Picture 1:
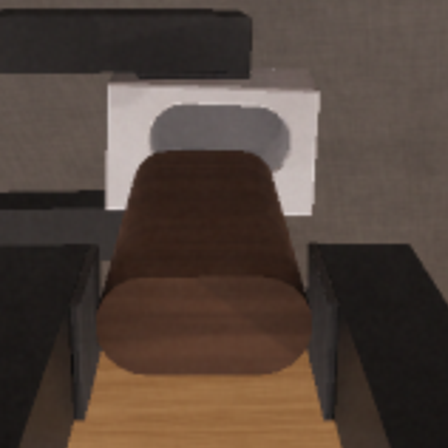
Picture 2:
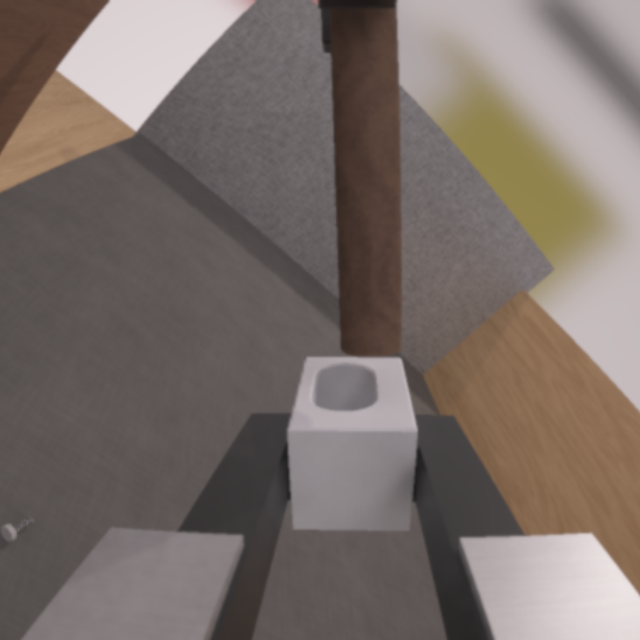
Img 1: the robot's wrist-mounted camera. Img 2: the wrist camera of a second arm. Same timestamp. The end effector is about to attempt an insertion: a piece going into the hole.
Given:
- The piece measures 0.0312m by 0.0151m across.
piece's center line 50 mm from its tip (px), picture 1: (203, 248)
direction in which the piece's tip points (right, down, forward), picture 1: [0.01, -0.30, 0.95]
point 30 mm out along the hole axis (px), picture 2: (344, 278)
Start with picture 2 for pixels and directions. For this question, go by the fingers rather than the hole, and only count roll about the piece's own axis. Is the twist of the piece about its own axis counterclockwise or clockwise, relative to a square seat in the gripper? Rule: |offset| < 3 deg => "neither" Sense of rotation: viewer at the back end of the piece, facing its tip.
neither
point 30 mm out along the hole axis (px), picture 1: (221, 173)
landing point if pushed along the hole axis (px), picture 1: (203, 167)
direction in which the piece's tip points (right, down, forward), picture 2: [0.03, 0.89, 0.45]
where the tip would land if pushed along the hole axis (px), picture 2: (367, 389)
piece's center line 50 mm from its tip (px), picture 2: (365, 143)
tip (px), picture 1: (203, 183)
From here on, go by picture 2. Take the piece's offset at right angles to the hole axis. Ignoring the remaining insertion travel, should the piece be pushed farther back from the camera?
Yes.
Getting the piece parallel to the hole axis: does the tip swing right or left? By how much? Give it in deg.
left, 2 deg
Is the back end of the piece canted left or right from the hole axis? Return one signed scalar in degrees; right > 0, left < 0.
-2
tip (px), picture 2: (369, 337)
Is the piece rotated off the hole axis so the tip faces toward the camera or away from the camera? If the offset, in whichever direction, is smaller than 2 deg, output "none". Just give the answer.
none
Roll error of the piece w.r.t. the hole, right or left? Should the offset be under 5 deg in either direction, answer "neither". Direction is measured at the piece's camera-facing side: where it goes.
neither
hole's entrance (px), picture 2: (344, 384)
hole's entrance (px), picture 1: (219, 141)
